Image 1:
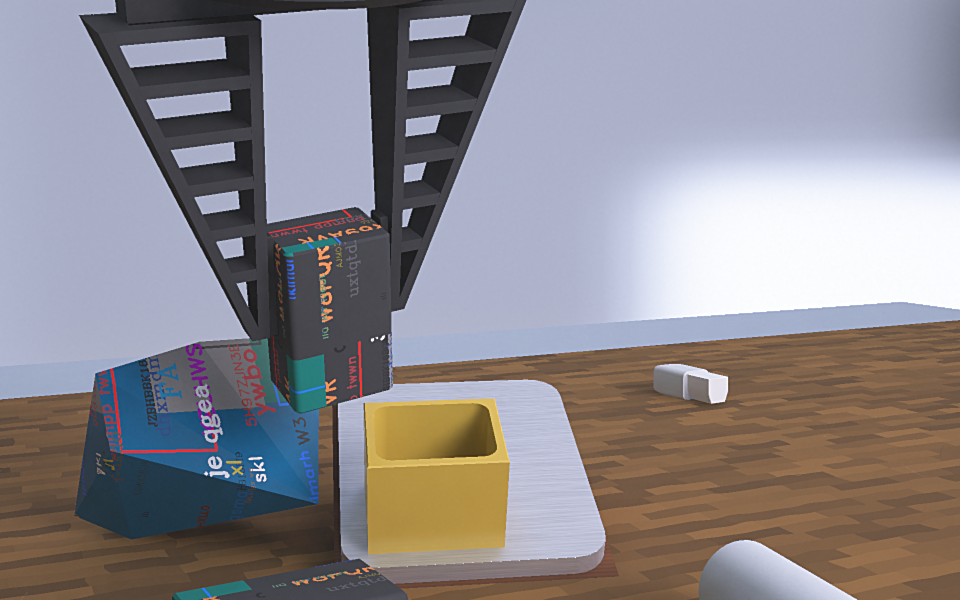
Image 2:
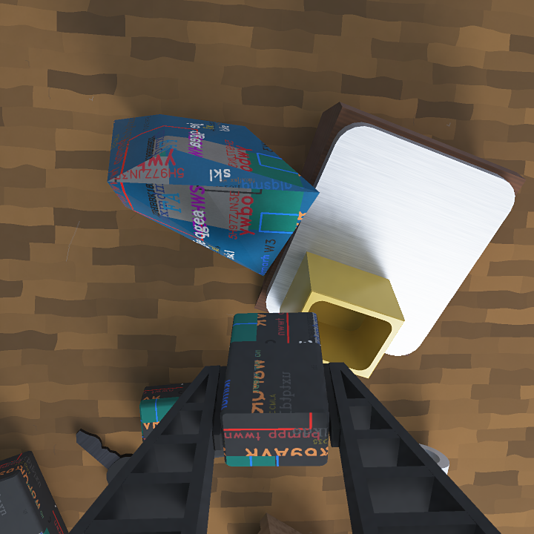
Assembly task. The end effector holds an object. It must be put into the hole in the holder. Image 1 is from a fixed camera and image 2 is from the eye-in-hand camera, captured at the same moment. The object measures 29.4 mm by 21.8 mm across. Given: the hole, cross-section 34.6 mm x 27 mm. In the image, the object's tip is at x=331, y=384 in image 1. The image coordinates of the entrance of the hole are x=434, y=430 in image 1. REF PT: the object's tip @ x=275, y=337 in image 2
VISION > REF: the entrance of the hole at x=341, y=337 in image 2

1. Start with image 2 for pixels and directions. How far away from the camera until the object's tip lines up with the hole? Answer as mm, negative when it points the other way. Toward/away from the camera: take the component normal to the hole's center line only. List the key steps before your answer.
Image 2: tip at x=275, y=337, hole at x=341, y=337
Image 1: tip at x=331, y=384, hole at x=434, y=430
Let g be the gap along the axis, d the offset away from image 2's camera, and s the offset to the right in image 2
s ≈ -24.8 mm
In image 2 it looks -4.1 mm out along the axis: 0.62 g + 0.78 d + 0.08 s = -4.1
In image 1 it looks 12.5 mm out along the axis: 0.82 g - 0.48 d + 0.32 s = 12.5
Solving: g = 15.9 mm, d = -15.4 mm
Answer: 15.4
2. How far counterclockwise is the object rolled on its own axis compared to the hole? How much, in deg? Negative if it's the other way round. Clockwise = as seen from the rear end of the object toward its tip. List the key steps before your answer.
Across its tip, its midline runs from x=237, y=337 to x=314, y=336
Matched to the hole, that would run from x=239, y=325 to x=311, y=348
So it's rolled about 22° counterclockwise
Answer: 22
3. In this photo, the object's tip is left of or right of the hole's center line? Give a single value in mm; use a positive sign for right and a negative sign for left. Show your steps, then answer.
Tip at x=275, y=337, hole at x=341, y=337
Gap along the axis ≈ 15.8 mm
Pushed straight in, it lands at x=275, y=311
Its miss has a component of 62.9 px left
Scale that way ≈ 2.54 px/mm
Offset = 62.9 / 2.54 = 24.8 mm
Answer: -24.8
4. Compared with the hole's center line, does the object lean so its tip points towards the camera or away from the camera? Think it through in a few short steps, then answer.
Tip at x=275, y=337
30 mm back along its center line: x=275, y=395
If it were straight, that would be at x=276, y=397
The difference has a component of 2.2 px towards the camera
At about 2.4 px/mm, that's 2.2 / 2.4 = 0.9 mm
Its rear end leans asin(0.9 / 30) = 2° that way, so its tip points away from the camera
Answer: away
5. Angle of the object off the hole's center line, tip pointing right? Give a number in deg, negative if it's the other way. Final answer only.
0
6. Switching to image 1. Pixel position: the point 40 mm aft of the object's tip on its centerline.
x=325, y=256
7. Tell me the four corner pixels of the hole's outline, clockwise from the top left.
x=372, y=406, x=487, y=402, x=499, y=455, x=376, y=461
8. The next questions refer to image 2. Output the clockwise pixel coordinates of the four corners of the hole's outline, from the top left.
x=315, y=297, x=396, y=324, x=365, y=372, x=288, y=349
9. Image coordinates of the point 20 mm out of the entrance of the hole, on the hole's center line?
x=348, y=371
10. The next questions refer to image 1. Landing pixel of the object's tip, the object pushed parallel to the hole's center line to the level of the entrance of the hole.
x=333, y=430
